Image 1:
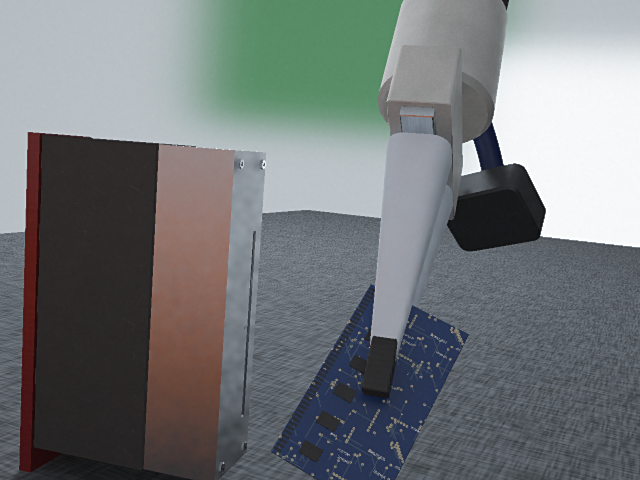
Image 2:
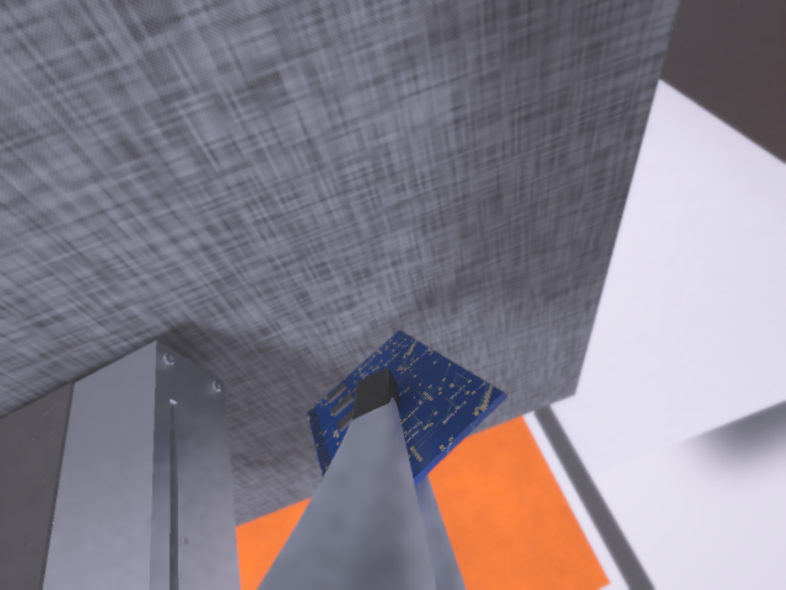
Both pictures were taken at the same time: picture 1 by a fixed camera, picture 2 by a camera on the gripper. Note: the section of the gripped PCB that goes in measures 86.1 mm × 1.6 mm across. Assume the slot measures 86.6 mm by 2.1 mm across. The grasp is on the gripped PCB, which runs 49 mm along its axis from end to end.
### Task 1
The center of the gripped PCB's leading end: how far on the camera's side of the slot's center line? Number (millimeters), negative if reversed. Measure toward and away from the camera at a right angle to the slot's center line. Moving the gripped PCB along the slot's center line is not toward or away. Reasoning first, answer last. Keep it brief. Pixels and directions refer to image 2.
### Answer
Image 2: leading end at (319, 462), slot at (174, 539)
Image 1: leading end at (323, 363), slot at (248, 325)
Let g be the gap along the axis, d the offset away from image 2's camera, and s the offset downward in image 2
s ≈ -2.2 mm
In image 2 it looks 41.4 mm out along the axis: 0.79 g + 0.62 d + 0.01 s = 41.4
In image 1 it looks 34.3 mm out along the axis: 0.94 g - 0.27 d - 0.21 s = 34.3
Solving: g = 40.4 mm, d = 15.3 mm
Answer: -15.3

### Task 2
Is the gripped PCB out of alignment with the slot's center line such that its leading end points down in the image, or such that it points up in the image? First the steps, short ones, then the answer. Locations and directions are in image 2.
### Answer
Leading end at (319, 462)
30 mm back along its center line: (394, 394)
If it were straight, that would be at (409, 420)
The difference has a component of 30.9 px up in the image
At about 3.41 px/mm, that's 30.9 / 3.41 = 9.1 mm
Its tail end leans asin(9.1 / 30) = 18° that way, so its leading end points down in the image
Answer: down

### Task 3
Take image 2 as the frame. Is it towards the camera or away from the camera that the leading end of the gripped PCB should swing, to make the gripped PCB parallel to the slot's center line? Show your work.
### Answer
If it were straight, the gripped PCB would be seen about 68° from end-on
It's seen about 78° from end-on
Its tail end leans 78 - 68 = 10° away from the camera, so its leading end points towards the camera
Answer: away

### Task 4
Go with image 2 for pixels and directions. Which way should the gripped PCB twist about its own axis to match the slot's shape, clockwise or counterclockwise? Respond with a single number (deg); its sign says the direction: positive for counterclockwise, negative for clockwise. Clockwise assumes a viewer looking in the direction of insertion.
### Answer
+38

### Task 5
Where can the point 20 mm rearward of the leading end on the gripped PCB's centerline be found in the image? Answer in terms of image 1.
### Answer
(364, 385)

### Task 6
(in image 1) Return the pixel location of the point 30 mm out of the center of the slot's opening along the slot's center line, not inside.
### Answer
(310, 334)

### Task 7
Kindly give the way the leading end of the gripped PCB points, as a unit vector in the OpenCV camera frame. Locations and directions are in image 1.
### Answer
[-0.87, -0.44, 0.24]

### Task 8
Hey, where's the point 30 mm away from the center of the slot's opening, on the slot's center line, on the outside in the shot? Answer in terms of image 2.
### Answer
(267, 495)

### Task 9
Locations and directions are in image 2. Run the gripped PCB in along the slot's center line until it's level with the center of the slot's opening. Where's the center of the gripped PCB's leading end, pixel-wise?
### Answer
(205, 516)

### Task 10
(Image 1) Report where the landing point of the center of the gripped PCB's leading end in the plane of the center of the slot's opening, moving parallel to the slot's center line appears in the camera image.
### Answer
(236, 349)

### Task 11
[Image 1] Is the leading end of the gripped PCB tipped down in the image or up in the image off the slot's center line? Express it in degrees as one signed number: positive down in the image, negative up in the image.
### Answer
-20

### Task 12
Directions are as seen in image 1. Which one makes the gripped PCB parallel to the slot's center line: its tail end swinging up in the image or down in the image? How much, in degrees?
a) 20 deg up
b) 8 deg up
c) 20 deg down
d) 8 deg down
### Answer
a
